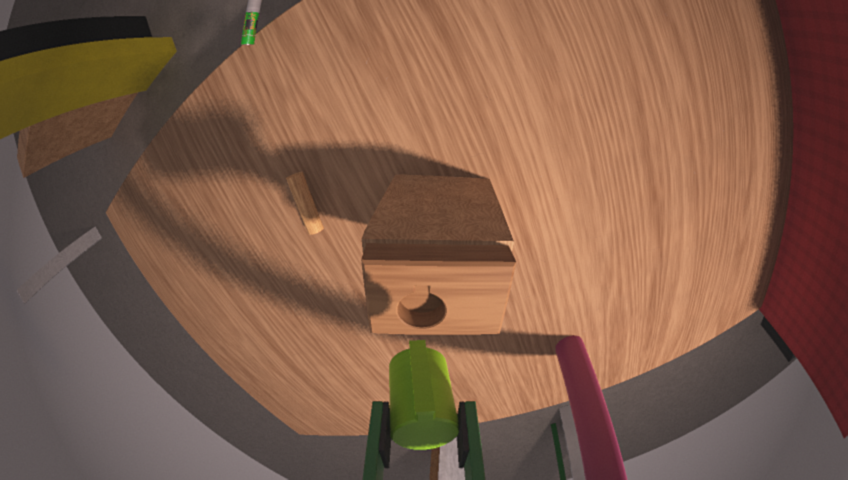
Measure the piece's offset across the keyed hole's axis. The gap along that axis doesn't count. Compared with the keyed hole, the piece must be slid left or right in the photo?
Right

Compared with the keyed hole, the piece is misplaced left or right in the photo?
Left

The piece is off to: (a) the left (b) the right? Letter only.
a

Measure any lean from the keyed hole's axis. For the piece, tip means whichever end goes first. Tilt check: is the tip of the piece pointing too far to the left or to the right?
left

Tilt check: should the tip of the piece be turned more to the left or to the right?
right

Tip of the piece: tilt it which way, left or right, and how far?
5° to the right

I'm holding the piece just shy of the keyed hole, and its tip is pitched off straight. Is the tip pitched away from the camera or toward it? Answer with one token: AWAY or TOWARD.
AWAY

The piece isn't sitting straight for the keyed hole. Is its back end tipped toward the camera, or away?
Toward
